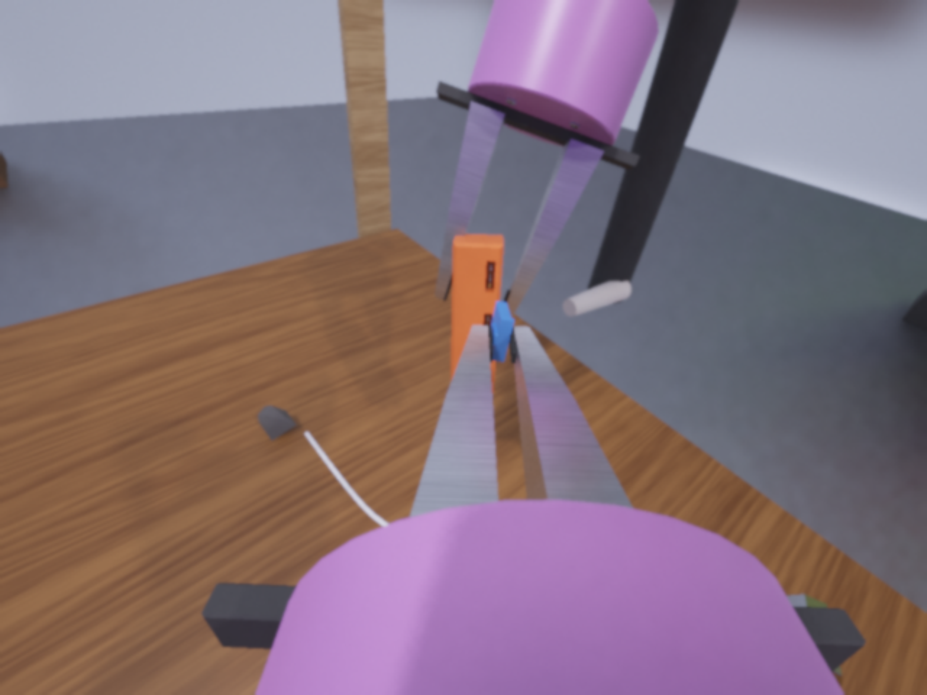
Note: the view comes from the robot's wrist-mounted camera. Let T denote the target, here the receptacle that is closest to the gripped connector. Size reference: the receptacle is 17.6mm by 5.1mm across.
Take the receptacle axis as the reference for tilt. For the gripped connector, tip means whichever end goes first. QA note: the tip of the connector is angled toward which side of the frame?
Left
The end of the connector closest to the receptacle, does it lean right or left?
It leans left.
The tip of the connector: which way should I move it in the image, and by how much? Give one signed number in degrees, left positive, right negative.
-5.6°
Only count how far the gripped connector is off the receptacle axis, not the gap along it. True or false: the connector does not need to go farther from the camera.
True
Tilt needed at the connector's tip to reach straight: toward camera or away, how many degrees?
Away, 4.8°
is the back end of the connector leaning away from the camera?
yes
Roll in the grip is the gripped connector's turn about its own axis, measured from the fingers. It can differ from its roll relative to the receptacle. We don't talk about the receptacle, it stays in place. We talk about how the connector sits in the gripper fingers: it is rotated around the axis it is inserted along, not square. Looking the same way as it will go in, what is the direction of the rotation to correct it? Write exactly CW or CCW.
CCW
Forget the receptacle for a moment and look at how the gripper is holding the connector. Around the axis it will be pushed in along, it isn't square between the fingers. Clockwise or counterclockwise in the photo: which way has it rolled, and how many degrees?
clockwise, 8.2 degrees
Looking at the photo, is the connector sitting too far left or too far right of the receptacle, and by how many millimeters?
Too far right, 3.2 mm
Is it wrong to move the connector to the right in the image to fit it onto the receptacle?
Yes
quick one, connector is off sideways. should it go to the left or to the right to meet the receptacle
to the left
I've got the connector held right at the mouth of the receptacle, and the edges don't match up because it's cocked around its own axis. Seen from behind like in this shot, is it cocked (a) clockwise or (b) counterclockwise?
a
